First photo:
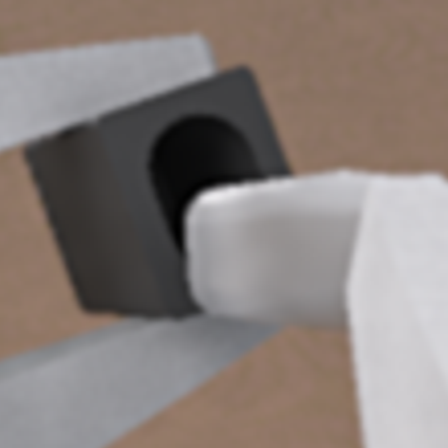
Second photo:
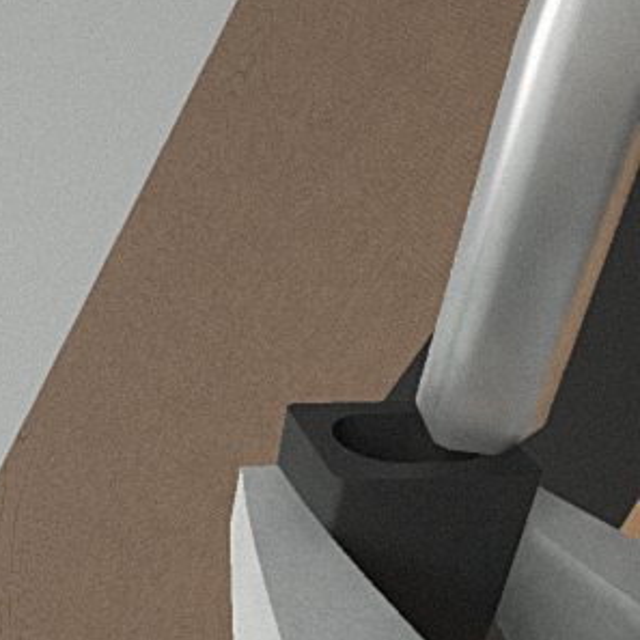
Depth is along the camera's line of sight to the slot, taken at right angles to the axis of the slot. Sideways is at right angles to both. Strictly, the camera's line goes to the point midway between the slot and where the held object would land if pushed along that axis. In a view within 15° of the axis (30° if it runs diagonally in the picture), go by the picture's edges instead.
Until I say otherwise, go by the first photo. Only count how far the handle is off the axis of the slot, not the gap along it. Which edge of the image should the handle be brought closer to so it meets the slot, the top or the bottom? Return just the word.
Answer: top

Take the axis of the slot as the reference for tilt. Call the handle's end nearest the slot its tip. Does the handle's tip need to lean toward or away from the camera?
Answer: It needs to lean toward the camera.

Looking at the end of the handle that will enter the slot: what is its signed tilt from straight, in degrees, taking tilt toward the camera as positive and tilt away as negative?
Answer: -2.7°

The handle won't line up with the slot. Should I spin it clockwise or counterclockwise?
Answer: Spin it 16.7° counterclockwise.

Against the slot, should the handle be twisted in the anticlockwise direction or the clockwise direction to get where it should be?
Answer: anticlockwise
